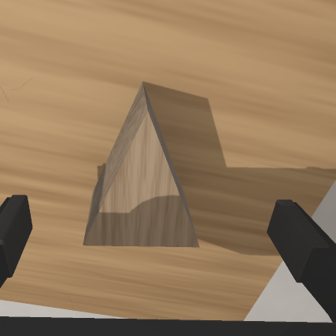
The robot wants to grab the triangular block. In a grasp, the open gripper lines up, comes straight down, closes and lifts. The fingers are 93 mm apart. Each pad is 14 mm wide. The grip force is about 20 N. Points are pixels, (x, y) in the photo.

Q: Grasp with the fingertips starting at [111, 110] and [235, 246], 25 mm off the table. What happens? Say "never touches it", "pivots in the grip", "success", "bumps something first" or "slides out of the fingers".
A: success
